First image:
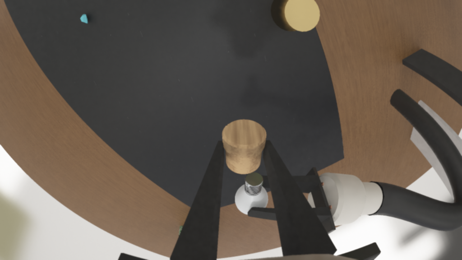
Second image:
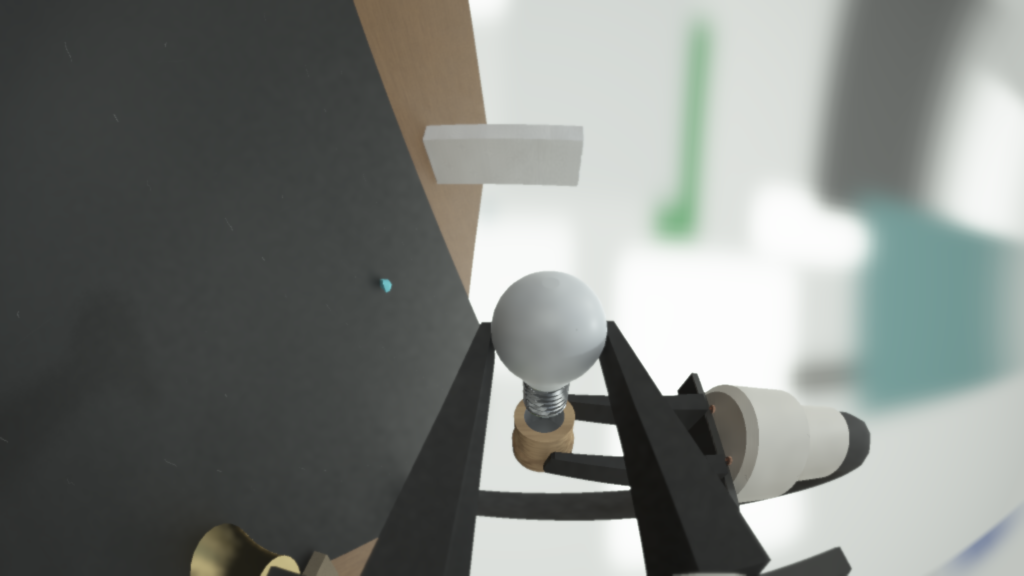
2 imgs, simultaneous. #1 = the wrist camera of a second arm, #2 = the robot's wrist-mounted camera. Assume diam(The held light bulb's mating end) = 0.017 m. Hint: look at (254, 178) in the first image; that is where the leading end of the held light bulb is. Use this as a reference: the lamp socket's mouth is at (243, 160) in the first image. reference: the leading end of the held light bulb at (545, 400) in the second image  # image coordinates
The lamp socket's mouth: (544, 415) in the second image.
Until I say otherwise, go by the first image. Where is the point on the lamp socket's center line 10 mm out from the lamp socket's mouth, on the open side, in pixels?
(243, 168)
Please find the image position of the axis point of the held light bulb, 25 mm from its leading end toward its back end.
(252, 192)
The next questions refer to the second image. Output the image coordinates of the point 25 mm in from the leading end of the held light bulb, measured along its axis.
(547, 356)
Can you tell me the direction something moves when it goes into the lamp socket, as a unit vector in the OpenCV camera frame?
[0.03, 0.80, 0.60]
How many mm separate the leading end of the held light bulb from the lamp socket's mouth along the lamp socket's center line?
27.4 mm
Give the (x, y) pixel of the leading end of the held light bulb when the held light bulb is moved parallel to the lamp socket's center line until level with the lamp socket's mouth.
(543, 436)
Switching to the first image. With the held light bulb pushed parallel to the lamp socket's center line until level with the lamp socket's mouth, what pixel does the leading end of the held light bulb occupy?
(256, 159)
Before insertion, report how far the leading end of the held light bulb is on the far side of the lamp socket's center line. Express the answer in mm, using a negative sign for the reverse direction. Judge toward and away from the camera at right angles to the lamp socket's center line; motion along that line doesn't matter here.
2.1
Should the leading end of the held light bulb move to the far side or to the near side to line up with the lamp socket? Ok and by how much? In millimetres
2.1 mm to the near side
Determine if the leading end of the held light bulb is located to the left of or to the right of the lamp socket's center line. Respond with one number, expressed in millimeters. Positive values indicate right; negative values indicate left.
10.6
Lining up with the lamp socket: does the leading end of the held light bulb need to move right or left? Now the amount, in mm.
10.6 mm left
